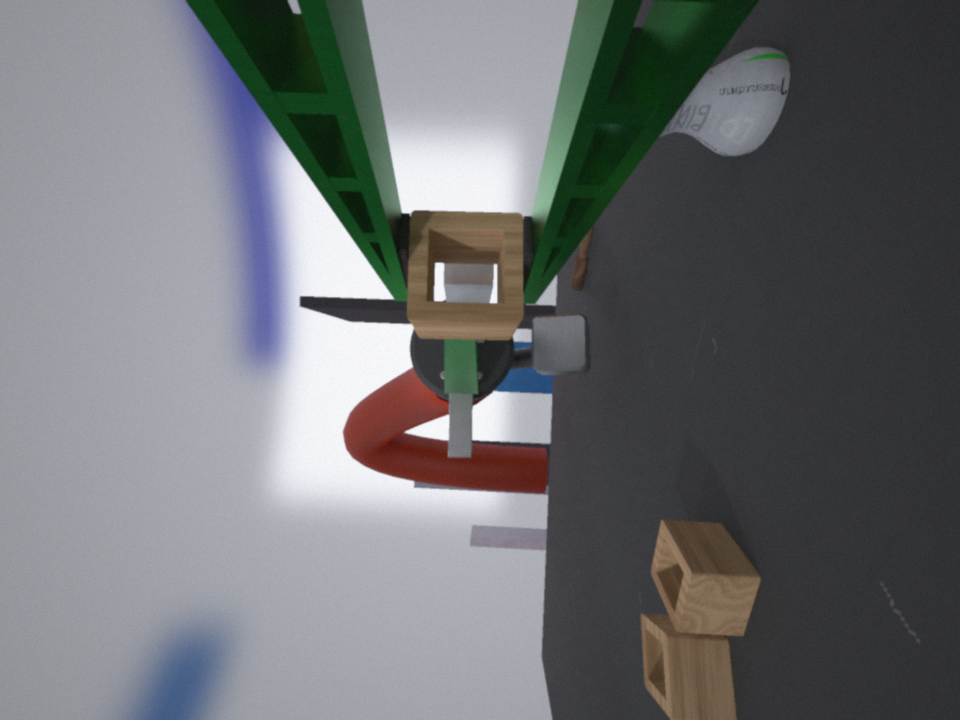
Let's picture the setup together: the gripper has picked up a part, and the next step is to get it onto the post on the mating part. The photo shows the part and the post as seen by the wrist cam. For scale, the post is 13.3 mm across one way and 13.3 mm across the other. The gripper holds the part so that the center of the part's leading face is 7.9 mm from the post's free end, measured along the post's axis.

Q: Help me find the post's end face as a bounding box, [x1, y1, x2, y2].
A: [443, 236, 494, 285]

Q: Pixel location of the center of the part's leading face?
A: (465, 293)

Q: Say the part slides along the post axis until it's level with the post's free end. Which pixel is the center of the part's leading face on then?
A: (465, 302)

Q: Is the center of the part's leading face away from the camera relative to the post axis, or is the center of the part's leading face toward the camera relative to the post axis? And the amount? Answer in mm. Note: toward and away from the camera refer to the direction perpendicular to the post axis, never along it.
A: 11.6 mm toward

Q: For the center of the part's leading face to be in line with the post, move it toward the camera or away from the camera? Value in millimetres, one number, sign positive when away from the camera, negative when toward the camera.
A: 11.6

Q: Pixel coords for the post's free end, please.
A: (468, 260)

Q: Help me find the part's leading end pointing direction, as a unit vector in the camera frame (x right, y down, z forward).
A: [-0.03, 0.14, 0.99]

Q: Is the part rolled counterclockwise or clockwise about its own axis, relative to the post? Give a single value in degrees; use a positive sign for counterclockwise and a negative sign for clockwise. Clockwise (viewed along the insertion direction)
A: 0
